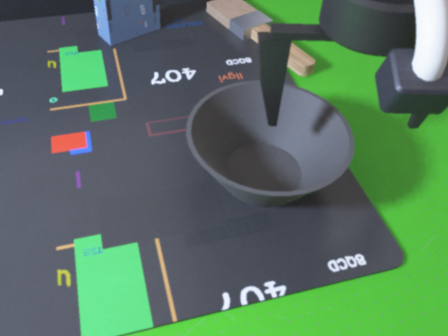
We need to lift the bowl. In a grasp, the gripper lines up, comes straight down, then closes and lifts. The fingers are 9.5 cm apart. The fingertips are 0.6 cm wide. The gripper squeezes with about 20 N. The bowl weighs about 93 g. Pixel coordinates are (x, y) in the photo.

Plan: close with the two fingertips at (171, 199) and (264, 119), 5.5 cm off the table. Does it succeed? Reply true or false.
false
